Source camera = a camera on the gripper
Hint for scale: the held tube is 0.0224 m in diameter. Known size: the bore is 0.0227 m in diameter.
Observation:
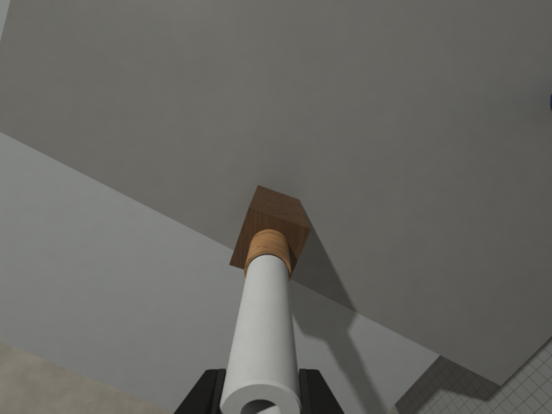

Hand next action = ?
It's lined up and straight, so push it straight in.

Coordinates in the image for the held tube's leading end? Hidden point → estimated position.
(267, 273)

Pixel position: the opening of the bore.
(267, 272)

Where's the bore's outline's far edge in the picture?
(266, 290)

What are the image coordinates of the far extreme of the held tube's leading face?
(266, 291)

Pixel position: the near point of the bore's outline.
(268, 253)

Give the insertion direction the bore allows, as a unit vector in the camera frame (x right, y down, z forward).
[0.00, -0.26, 0.97]

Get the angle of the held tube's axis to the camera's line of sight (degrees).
30.1

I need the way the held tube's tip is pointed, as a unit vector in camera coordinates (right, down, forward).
[-0.01, -0.26, 0.97]

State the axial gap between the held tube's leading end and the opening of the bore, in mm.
1

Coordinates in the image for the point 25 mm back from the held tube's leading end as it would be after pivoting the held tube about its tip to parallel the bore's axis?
(265, 301)

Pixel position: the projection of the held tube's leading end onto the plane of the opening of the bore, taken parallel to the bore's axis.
(267, 272)

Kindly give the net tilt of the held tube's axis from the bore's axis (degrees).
0.4
